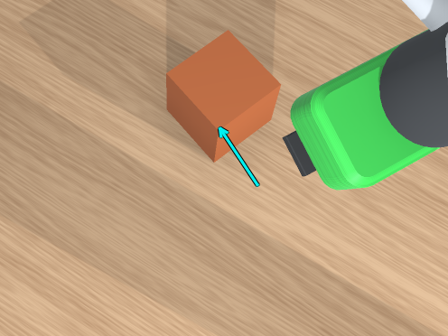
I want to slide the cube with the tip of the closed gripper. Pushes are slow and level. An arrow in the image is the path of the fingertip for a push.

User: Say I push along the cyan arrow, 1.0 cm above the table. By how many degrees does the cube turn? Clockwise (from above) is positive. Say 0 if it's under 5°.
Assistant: 11
